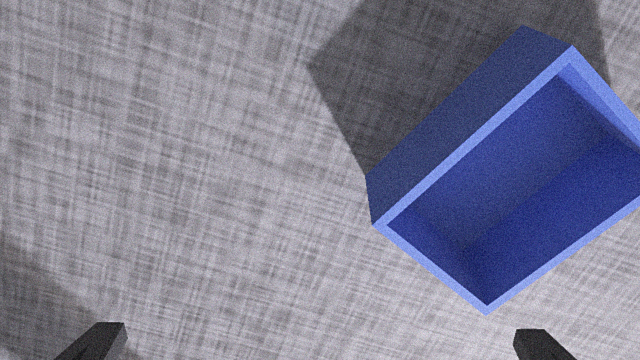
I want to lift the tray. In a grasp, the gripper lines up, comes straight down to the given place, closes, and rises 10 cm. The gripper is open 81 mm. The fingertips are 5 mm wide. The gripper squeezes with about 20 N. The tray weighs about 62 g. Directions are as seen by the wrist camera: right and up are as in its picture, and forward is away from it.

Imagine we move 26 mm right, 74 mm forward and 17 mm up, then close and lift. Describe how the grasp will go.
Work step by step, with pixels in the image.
Open fingertips: [279, 218] and [500, 221]
Their height above the table: 51 mm
Way in: clear.
Between the pads: nothing. They close 7 mm short of it.
Answer: The fingers miss it, and close on air.

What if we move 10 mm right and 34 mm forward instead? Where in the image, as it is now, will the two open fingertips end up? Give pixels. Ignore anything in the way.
[210, 291] and [496, 295]
